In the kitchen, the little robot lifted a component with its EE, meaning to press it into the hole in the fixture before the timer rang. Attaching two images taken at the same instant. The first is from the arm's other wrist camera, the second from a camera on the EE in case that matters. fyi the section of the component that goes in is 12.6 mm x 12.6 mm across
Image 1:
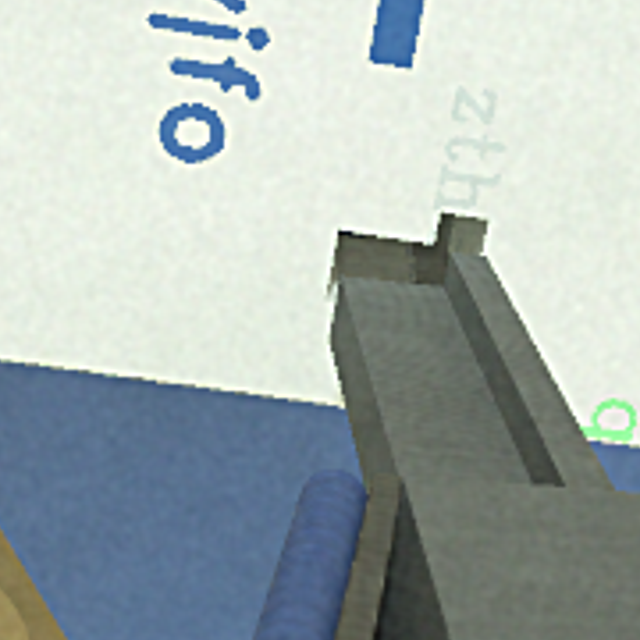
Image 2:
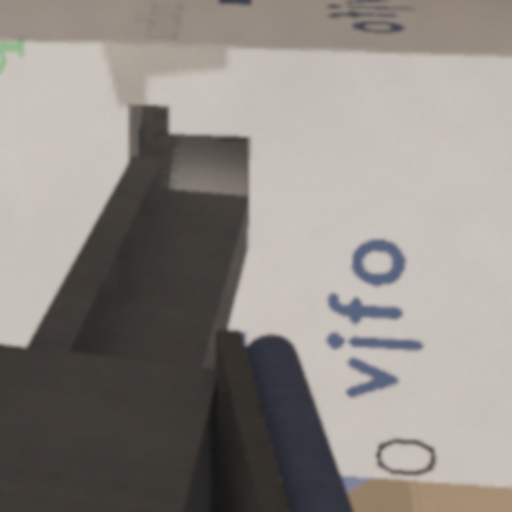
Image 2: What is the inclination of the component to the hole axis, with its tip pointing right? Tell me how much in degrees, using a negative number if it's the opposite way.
6
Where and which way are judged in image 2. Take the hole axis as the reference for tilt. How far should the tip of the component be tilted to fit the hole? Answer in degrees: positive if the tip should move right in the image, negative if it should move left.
-6°
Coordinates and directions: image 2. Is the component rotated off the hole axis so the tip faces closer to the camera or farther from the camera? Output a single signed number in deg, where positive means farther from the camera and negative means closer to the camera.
-1
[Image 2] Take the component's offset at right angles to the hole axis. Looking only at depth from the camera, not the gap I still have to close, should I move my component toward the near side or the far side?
Toward the near side.
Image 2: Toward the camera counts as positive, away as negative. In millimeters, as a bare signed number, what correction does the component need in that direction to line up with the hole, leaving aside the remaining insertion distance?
1
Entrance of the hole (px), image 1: (403, 276)
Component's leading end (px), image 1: (403, 312)
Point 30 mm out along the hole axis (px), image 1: (415, 413)
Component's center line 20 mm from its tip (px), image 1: (441, 412)
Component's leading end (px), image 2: (190, 215)
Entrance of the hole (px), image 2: (188, 164)
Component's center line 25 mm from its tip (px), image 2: (149, 322)
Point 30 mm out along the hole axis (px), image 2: (177, 275)
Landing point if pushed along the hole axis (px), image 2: (193, 174)
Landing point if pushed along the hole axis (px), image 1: (399, 264)
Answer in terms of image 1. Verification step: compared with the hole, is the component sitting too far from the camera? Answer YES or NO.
NO
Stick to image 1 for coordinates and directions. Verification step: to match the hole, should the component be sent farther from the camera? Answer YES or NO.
YES
